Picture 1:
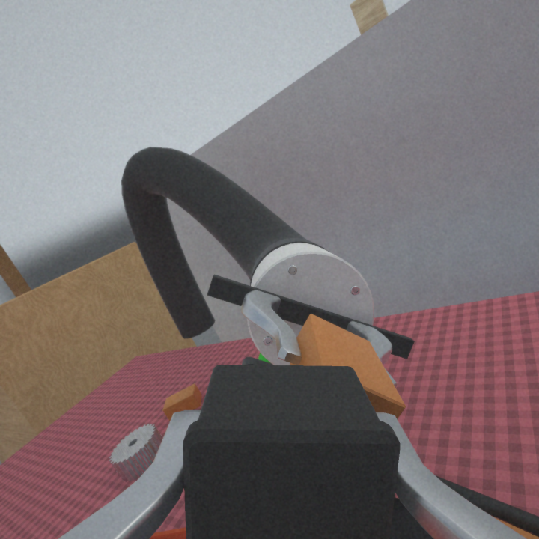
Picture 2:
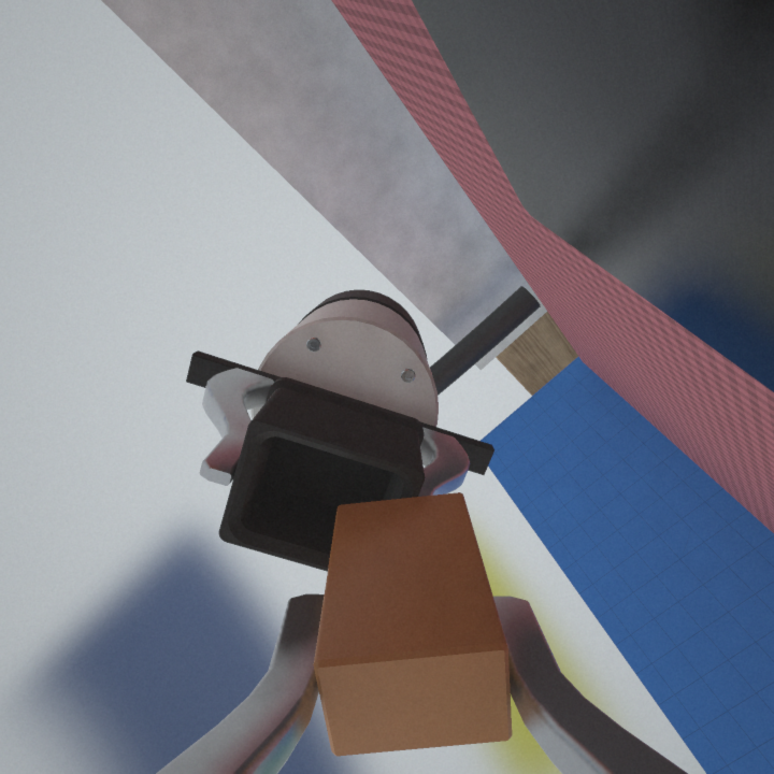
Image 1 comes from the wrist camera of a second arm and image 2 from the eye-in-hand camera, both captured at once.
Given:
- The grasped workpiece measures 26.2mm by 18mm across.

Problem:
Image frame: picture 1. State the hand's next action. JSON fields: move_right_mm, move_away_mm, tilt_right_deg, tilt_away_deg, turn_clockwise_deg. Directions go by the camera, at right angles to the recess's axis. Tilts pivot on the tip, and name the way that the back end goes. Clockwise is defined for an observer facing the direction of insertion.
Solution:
{"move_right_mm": -18.1, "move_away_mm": -4.9, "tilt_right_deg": -2, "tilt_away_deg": 2, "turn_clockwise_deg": 25}

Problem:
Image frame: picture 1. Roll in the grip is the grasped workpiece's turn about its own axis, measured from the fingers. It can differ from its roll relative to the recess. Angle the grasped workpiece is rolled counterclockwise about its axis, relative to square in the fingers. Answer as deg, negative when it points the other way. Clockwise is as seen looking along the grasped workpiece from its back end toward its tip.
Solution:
7.7

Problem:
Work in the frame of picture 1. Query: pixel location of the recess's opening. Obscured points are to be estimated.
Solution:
(282, 414)

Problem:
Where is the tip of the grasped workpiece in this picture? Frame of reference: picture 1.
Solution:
(349, 413)

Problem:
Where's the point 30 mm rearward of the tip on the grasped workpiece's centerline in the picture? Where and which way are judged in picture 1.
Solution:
(333, 358)

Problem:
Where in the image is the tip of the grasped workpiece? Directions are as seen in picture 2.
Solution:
(404, 534)

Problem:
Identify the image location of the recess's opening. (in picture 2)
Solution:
(319, 507)

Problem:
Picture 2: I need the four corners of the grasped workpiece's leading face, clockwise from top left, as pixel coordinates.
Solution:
(340, 506), (460, 493), (465, 560), (351, 572)

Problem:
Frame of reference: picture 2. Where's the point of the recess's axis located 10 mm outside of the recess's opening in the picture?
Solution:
(312, 533)

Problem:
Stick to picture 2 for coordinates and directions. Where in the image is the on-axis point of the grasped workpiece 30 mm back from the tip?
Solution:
(412, 649)

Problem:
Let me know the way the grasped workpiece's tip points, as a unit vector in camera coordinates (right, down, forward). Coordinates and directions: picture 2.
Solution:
[-0.01, -0.32, 0.95]

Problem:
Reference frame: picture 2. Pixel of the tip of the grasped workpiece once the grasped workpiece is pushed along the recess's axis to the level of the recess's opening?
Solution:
(404, 531)

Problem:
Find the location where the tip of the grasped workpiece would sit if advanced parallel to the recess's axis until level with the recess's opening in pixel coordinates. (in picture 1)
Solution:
(350, 415)
